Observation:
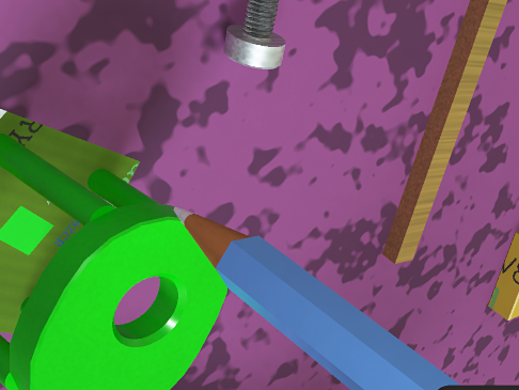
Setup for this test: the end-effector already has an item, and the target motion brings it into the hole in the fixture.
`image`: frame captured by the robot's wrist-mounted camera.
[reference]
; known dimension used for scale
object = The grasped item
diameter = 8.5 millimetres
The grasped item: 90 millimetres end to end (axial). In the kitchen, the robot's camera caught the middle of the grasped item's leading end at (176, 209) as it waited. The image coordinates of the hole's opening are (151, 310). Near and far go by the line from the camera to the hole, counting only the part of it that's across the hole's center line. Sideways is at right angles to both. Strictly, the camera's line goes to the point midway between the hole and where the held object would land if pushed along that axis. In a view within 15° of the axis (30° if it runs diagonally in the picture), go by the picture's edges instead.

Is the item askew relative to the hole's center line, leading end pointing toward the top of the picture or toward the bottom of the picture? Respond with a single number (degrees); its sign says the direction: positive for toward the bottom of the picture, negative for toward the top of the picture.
-4
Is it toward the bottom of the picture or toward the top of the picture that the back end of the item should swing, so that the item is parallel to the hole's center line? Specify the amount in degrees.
Up, 4°
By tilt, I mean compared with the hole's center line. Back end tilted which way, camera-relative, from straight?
Toward the camera.
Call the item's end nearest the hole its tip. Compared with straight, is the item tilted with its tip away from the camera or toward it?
It's tilted with its tip away from the camera.
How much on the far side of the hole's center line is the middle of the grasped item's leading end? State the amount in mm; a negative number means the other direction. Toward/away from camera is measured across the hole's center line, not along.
-13.6
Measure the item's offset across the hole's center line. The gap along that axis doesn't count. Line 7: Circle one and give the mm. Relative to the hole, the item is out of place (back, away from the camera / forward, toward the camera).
Forward, toward the camera, 13.6 mm
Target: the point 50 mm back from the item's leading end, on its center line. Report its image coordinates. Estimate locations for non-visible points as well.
(390, 377)
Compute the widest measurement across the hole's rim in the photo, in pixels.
74 px
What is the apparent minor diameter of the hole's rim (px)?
50 px
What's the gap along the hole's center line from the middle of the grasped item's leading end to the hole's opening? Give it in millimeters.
3.9 mm
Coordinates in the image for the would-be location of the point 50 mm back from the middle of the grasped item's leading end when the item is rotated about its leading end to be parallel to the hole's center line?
(422, 367)
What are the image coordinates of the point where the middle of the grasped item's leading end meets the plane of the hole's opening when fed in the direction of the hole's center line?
(160, 199)
